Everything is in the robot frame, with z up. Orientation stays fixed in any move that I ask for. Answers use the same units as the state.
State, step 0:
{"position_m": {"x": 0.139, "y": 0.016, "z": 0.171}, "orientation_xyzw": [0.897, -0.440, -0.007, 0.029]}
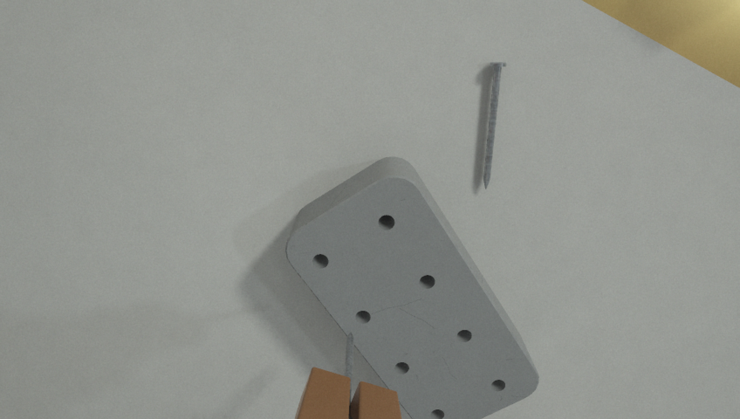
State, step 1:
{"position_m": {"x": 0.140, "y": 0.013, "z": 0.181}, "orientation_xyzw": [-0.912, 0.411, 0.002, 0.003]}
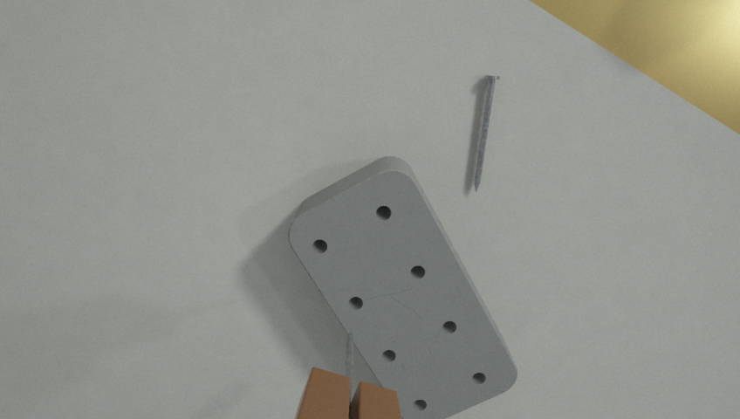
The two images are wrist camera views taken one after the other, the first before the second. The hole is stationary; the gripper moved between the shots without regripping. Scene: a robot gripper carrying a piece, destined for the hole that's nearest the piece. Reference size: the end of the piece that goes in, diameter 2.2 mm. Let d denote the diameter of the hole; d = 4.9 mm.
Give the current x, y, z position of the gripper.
{"x": 0.140, "y": 0.013, "z": 0.181}
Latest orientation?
[-0.912, 0.411, 0.002, 0.003]
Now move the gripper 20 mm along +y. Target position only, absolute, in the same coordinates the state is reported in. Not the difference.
{"x": 0.140, "y": 0.033, "z": 0.181}
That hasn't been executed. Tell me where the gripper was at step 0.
{"x": 0.139, "y": 0.016, "z": 0.171}
